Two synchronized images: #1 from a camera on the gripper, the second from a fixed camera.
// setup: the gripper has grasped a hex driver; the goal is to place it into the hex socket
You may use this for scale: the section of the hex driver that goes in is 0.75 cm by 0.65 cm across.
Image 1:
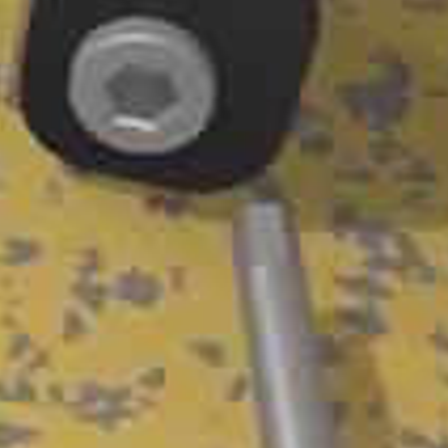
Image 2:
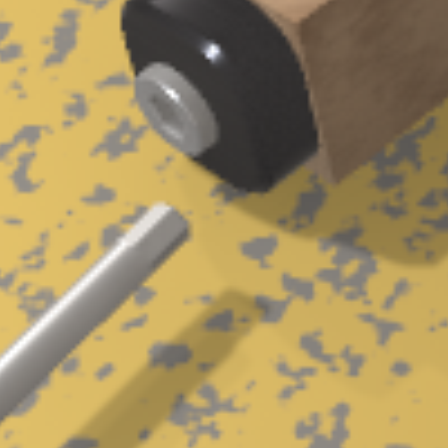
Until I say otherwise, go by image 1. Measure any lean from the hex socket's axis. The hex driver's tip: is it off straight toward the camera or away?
Toward, by 2°.
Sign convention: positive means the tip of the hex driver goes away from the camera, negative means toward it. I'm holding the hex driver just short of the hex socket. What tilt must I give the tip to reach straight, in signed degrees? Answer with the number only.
2
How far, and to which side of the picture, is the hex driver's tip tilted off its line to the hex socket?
8° to the left
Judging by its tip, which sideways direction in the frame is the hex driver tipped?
Left
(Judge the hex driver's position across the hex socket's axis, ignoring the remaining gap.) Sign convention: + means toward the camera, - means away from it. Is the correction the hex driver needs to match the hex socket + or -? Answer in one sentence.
The correction is +.
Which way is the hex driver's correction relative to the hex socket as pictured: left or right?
Left
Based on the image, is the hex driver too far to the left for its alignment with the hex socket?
No
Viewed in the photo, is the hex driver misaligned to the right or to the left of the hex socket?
Right
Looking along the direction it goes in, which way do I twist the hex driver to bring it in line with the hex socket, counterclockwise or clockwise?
Twist it 16° clockwise.
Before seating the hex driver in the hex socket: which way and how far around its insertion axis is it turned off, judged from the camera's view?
counterclockwise 16°
